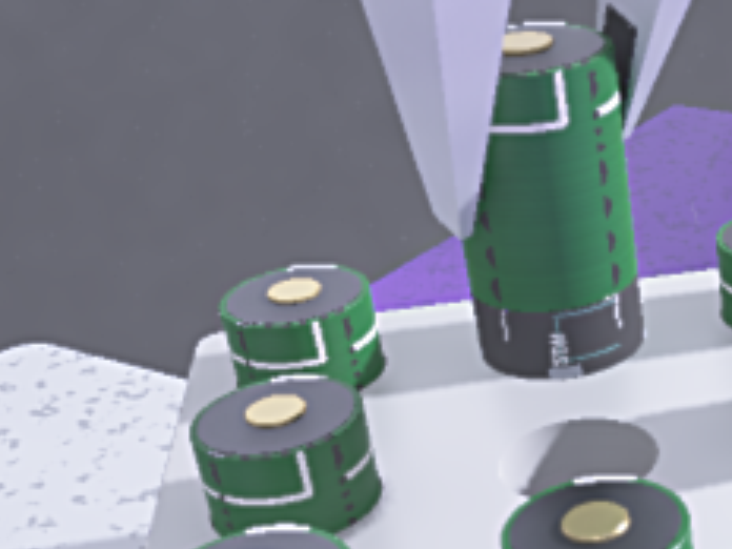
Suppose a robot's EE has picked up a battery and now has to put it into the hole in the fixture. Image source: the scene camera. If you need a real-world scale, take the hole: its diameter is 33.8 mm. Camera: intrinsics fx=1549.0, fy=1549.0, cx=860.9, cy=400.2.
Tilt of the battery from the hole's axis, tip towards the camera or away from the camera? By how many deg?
towards, 0.1 deg
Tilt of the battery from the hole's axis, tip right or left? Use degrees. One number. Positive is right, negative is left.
0.2
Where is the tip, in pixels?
(563, 342)
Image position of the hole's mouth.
(579, 458)
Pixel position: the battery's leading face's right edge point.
(644, 332)
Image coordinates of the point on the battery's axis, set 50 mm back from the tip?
(530, 105)
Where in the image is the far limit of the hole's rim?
(573, 419)
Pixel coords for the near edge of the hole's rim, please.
(584, 500)
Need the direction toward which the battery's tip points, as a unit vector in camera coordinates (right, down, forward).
[0.03, 0.87, 0.49]
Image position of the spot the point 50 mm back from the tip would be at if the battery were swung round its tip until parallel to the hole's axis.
(531, 105)
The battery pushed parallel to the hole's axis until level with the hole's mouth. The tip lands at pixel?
(579, 458)
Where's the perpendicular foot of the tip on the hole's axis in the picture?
(563, 342)
